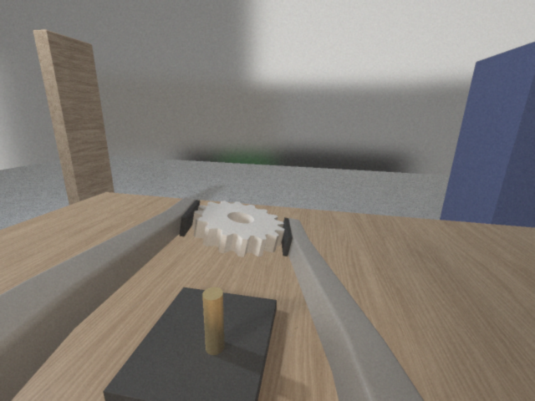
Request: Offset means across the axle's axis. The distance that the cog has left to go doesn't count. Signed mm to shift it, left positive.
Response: 14.1 mm
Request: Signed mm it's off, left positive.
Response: -14.1 mm
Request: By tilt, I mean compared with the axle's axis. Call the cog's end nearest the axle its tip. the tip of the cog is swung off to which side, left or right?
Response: left
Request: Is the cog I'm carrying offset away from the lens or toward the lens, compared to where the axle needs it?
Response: It's offset toward the lens.
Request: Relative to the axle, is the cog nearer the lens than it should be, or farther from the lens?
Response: Nearer
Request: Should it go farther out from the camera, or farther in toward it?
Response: Farther out from the camera, 14.5 mm.
